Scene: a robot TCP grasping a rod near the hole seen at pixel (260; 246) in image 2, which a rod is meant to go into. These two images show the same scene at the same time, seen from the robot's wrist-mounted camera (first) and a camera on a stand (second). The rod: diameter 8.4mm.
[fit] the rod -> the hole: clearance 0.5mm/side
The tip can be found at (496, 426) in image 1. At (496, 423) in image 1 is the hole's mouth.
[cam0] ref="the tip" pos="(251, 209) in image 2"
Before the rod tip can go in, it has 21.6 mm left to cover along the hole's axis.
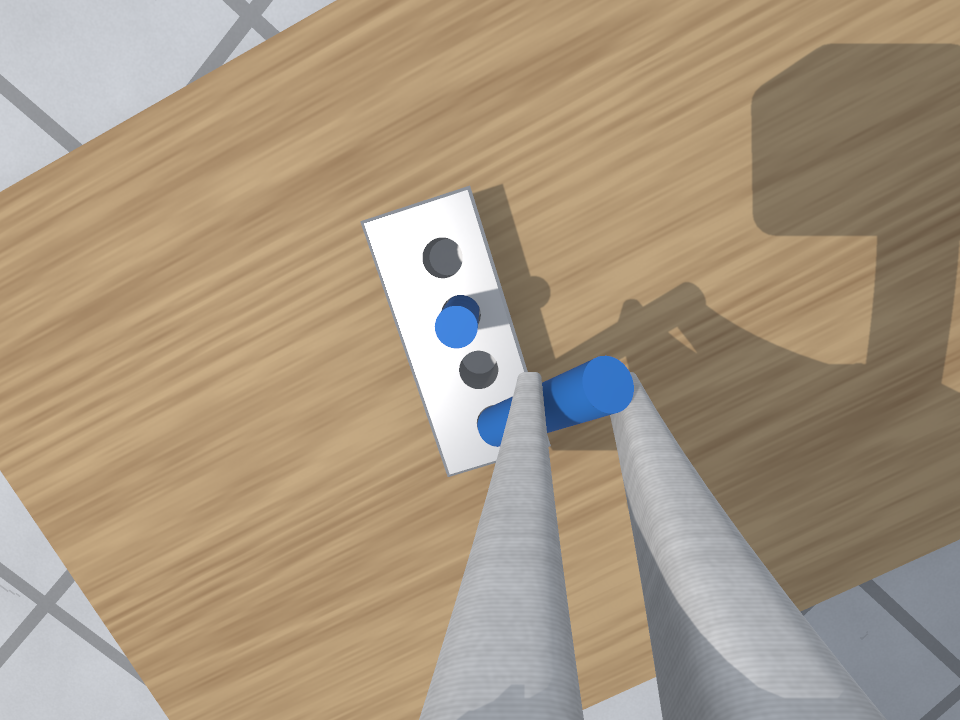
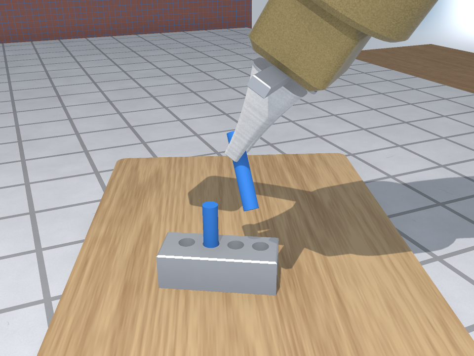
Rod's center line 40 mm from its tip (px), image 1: (597, 388)
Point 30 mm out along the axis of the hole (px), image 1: (498, 465)
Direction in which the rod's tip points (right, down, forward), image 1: [-0.35, 0.24, 0.91]
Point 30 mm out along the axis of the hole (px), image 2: (261, 197)
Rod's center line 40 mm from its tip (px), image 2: (235, 137)
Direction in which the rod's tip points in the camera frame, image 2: [0.22, 0.97, -0.09]
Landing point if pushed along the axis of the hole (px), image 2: (251, 244)
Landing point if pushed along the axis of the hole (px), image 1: (495, 401)
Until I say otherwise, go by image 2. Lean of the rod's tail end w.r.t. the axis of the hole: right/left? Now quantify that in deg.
Left, 13°
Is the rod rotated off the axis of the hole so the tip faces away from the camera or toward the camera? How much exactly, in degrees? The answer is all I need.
Toward, 29°
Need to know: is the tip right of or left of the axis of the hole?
Left
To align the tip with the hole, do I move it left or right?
Right
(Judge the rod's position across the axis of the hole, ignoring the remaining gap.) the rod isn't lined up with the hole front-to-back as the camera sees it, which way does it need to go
forward, toward the camera
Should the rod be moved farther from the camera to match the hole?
No
